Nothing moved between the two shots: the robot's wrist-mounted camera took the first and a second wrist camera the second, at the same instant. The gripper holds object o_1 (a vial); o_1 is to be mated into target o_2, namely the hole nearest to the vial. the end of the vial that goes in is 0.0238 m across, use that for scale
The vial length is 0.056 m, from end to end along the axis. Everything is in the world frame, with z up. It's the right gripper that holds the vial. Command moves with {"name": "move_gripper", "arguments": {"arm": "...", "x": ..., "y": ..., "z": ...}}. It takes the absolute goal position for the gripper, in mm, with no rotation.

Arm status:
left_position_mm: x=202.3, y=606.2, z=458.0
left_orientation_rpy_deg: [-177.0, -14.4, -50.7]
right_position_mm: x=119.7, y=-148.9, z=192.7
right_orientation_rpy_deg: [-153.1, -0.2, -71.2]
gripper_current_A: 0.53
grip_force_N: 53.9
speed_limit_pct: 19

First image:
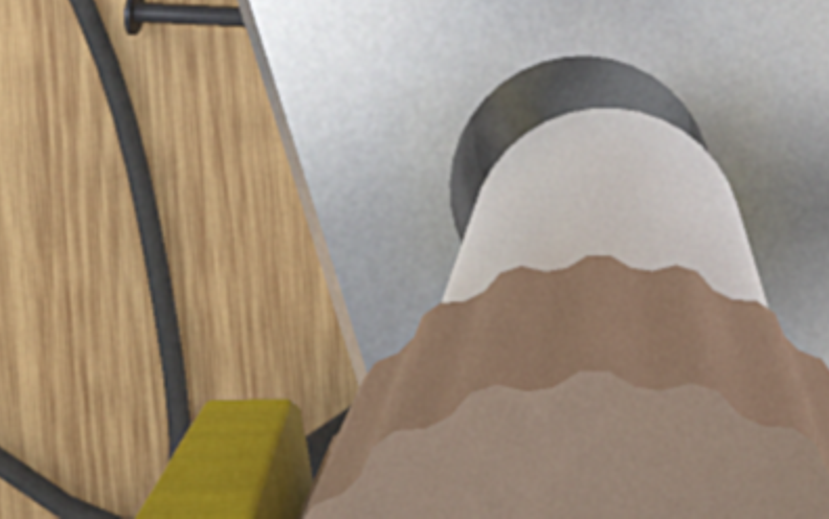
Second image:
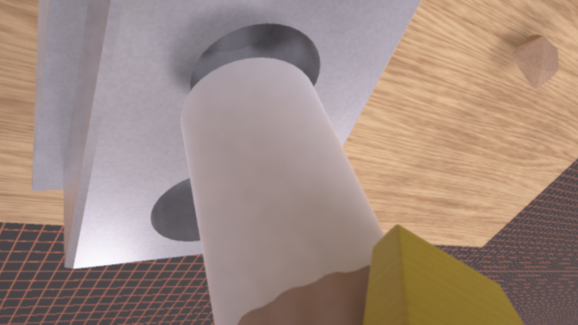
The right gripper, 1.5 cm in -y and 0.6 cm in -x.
{"name": "move_gripper", "arguments": {"arm": "right", "x": 113.7, "y": -163.9, "z": 192.7}}
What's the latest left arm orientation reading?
[-177.0, -14.4, -50.7]
